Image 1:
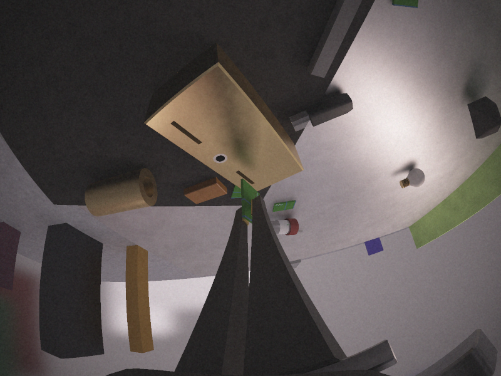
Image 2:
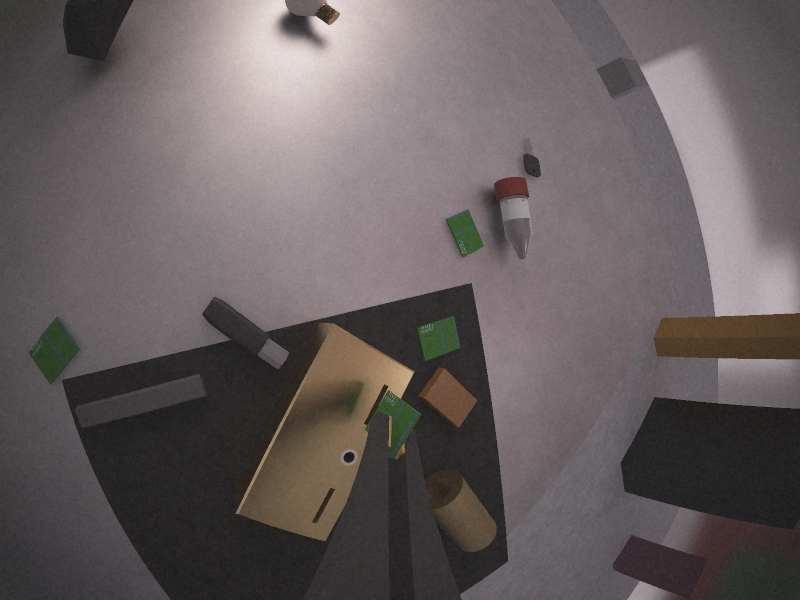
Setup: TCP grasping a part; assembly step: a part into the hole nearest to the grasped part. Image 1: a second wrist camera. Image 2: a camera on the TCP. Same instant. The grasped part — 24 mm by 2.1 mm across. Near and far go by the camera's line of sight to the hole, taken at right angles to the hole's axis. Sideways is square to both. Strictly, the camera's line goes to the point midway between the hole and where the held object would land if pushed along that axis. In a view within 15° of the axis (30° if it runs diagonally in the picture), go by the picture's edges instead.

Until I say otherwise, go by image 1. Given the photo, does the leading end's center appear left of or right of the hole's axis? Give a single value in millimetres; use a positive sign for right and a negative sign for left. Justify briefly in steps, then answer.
Leading end at (250, 186), hole at (245, 177)
Gap along the axis ≈ 11.2 mm
Pushed straight in, it lands at (248, 174)
Its miss has a component of 3.1 px right
Scale that way ≈ 1.24 px/mm
Offset = 3.1 / 1.24 = 2.5 mm
Answer: 2.5
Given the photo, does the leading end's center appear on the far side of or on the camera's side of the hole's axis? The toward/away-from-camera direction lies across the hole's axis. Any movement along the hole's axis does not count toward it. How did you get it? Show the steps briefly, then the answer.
Image 1: leading end at (250, 186), hole at (245, 177)
Image 2: leading end at (377, 410), hole at (376, 405)
Let g be the gap along the axis, d the offset away from image 1's camera, and s the offset to the right in image 1
s ≈ 2.5 mm
In image 1 it looks 7.4 mm out along the axis: 0.83 g + 0.56 d = 7.4
In image 2 it looks 2.0 mm across the axis (down is positive): -0.91 d - 0.41 s = 2.0
Solving: g = 11.2 mm, d = -3.3 mm
Answer: Camera's side
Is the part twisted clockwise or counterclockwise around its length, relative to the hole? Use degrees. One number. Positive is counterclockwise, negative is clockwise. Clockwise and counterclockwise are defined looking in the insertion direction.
0
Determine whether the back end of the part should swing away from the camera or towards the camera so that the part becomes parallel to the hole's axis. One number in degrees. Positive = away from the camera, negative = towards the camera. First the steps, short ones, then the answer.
If it were straight, the part would be seen about 59° from end-on
It's seen about 53° from end-on
Its back end leans 59 - 53 = 6° towards the camera, so its leading end points away from the camera
Answer: 6
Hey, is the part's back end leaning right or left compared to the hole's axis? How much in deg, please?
Left, 5°
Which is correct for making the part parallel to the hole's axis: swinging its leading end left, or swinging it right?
Left
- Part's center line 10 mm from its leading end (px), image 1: (251, 197)
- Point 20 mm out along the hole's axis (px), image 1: (249, 199)
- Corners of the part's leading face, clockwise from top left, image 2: (387, 389), (391, 391), (367, 430), (364, 429)
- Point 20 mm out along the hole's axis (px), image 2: (392, 414)
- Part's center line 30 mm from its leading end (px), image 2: (403, 434)
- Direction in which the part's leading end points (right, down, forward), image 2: [-0.44, -0.08, 0.89]
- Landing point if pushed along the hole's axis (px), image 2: (369, 405)
